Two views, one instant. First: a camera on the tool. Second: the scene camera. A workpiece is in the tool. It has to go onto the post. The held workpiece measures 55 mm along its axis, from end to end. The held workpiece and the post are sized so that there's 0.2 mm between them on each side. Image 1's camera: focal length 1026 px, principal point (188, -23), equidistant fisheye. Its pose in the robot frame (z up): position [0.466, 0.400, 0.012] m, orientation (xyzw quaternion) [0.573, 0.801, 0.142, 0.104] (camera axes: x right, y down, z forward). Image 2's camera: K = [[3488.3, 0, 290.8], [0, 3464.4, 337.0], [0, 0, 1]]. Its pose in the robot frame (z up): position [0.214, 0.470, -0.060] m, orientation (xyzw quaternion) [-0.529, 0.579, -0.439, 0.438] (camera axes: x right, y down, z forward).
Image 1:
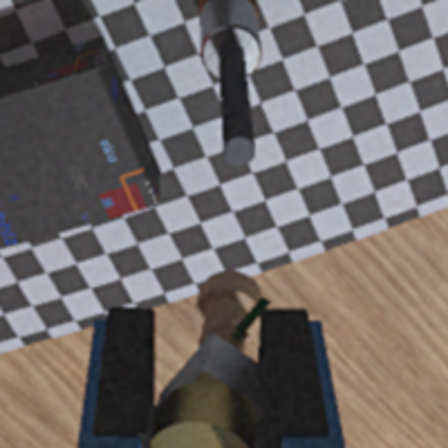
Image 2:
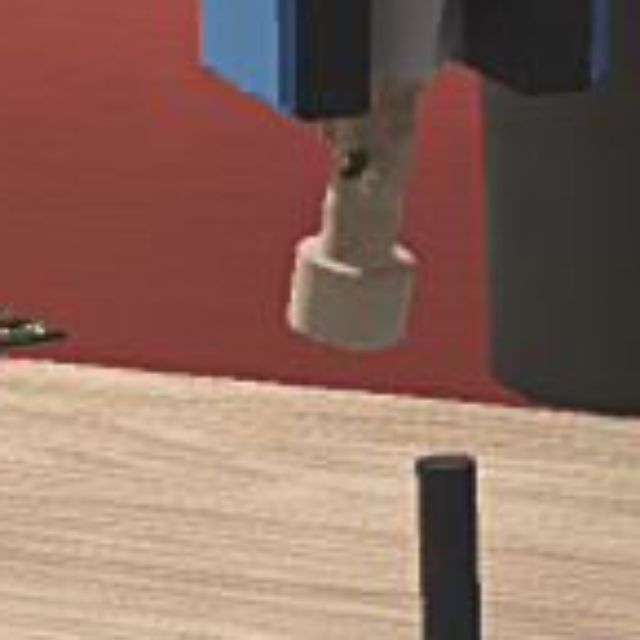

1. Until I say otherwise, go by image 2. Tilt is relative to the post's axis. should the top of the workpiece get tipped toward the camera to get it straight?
no

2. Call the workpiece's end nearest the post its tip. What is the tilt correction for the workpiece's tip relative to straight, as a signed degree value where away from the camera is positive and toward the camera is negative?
-7°

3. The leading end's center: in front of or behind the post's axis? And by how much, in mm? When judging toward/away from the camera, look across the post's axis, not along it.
behind, 26.7 mm

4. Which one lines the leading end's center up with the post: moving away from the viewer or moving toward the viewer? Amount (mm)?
toward, 26.7 mm

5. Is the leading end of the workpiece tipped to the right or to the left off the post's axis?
left

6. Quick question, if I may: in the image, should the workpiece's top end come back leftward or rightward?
It should come back 10° leftward.
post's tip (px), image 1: (239, 151)
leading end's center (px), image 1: (230, 298)
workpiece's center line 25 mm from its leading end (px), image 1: (218, 363)
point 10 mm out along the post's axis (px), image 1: (241, 179)
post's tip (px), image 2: (445, 461)
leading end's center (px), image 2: (345, 327)
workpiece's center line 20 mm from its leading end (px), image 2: (372, 154)
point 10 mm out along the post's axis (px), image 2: (442, 365)
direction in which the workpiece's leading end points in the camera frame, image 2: [-0.13, 0.93, 0.35]
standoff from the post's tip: 8.1 mm
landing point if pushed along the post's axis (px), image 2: (348, 399)
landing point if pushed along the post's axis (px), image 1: (229, 273)
